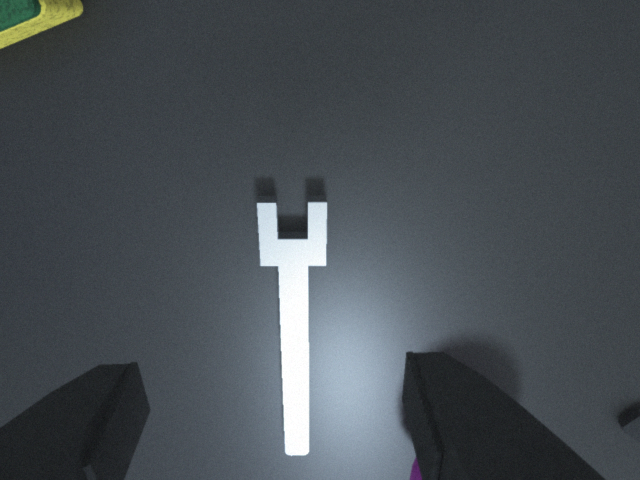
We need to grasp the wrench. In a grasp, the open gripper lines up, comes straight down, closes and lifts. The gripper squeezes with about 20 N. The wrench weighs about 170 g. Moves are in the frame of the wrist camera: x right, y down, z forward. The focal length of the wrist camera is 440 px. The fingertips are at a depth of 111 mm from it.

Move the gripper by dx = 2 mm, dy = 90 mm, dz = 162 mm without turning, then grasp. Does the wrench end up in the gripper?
Yes

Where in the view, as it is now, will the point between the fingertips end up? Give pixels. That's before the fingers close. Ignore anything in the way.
(304, 442)

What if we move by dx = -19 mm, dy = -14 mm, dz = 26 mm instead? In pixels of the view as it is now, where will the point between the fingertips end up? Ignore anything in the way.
(223, 310)

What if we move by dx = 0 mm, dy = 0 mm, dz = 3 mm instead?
(276, 377)

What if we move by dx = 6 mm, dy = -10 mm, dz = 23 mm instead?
(302, 323)

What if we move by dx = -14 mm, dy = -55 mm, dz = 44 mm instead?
(249, 185)

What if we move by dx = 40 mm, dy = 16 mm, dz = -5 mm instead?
(439, 451)

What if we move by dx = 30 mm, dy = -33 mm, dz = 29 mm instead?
(379, 248)
